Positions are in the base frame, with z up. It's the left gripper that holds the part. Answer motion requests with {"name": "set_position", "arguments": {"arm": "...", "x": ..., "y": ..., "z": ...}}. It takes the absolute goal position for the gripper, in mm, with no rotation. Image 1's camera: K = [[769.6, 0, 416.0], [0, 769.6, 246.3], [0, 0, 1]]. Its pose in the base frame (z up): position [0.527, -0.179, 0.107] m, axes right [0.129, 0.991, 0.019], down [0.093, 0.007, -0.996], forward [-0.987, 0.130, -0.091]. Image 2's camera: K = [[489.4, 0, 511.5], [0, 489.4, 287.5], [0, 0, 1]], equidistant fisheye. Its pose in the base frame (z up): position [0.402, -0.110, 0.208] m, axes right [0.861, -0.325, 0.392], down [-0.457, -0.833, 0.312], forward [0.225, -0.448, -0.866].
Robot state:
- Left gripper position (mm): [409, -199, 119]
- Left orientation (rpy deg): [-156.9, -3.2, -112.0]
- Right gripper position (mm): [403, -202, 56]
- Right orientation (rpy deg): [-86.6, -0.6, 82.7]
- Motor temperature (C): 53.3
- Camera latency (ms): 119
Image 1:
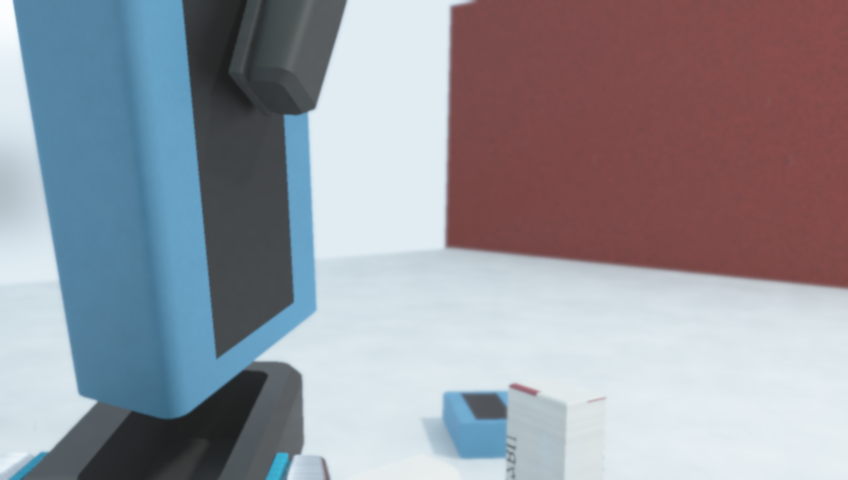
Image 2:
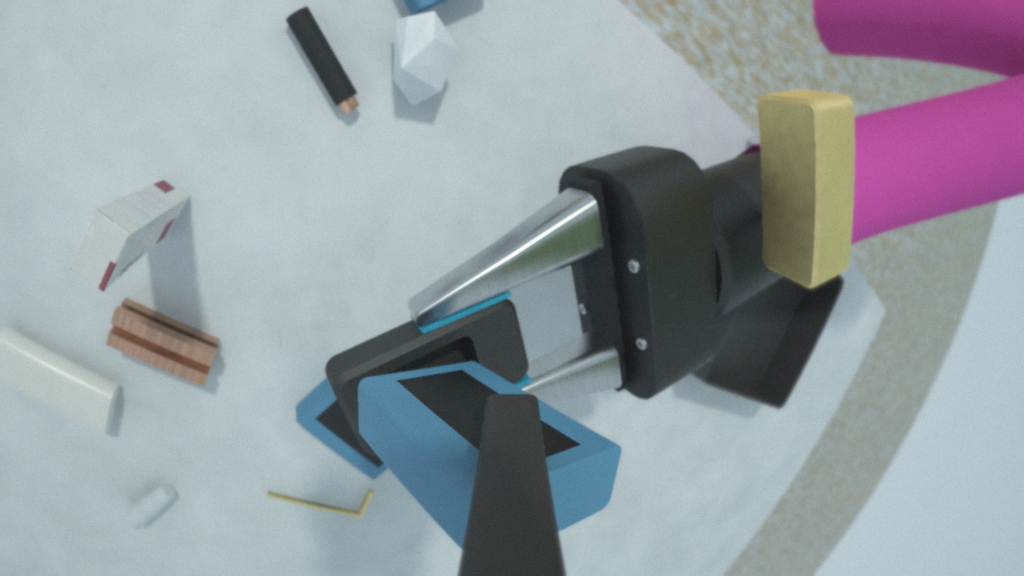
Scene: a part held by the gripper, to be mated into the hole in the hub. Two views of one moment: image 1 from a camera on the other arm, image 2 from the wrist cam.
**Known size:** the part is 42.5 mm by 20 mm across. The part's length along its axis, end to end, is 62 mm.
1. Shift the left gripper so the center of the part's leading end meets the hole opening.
{"name": "set_position", "arguments": {"arm": "left", "x": 411, "y": -203, "z": 107}}
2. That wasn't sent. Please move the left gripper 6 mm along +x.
{"name": "set_position", "arguments": {"arm": "left", "x": 415, "y": -199, "z": 119}}
